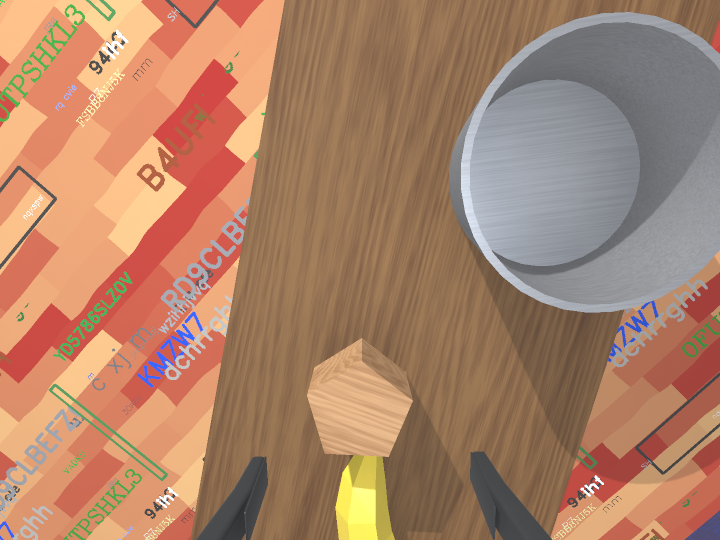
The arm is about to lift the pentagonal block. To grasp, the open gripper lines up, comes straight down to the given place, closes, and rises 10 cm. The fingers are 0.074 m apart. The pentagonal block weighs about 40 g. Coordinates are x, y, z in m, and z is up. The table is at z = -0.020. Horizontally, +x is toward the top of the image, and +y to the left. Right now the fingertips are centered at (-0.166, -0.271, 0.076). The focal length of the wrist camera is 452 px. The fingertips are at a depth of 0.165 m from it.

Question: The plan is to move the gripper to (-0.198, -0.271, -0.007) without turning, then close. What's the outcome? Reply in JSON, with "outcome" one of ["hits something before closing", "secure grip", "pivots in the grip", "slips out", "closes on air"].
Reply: {"outcome": "secure grip"}

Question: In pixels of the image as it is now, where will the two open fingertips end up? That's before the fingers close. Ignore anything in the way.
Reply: (299, 433) and (432, 430)
